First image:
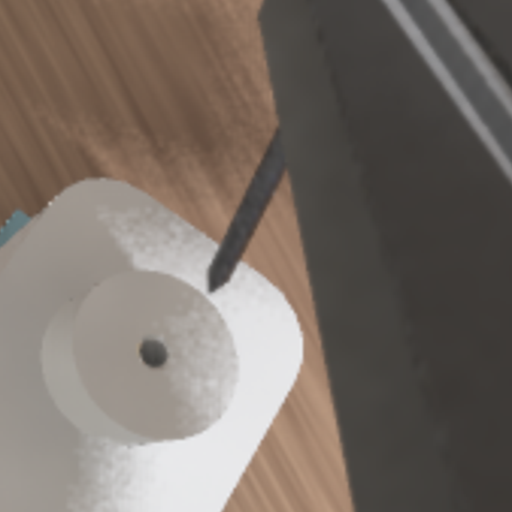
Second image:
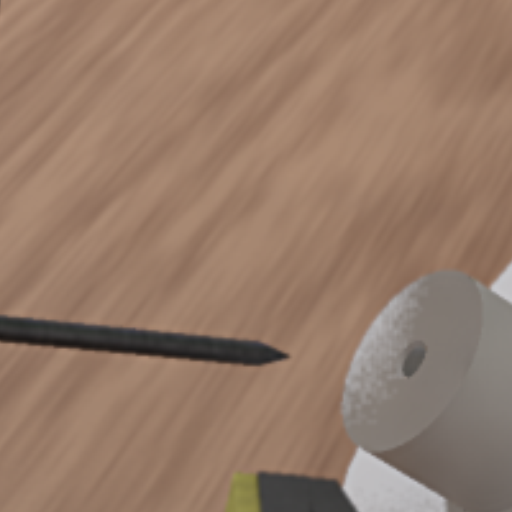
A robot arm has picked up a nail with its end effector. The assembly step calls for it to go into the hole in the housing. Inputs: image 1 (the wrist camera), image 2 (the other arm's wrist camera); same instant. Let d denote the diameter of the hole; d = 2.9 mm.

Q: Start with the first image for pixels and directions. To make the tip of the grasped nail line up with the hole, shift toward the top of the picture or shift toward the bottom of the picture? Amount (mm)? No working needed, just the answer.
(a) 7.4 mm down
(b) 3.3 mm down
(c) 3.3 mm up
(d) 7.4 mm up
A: b
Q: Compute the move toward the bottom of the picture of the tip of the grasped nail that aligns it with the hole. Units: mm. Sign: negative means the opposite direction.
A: 3.3
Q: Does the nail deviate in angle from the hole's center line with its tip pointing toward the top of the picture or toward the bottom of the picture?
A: Down
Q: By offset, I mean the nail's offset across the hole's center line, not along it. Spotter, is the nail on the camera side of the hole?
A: No
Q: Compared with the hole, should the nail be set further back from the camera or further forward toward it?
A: Further forward
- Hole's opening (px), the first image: x=154, y=352
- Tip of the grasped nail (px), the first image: x=209, y=293
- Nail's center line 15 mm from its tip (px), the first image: x=257, y=197
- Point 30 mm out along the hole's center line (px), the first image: x=294, y=304
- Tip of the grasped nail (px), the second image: x=289, y=356
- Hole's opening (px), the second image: x=410, y=359
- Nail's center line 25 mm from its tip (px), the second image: x=28, y=331
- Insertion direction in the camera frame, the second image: [0.80, 0.50, 0.33]
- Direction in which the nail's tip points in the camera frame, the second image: [0.87, 0.13, 0.47]
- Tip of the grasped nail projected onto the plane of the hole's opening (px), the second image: x=375, y=409
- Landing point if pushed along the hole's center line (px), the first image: x=173, y=308
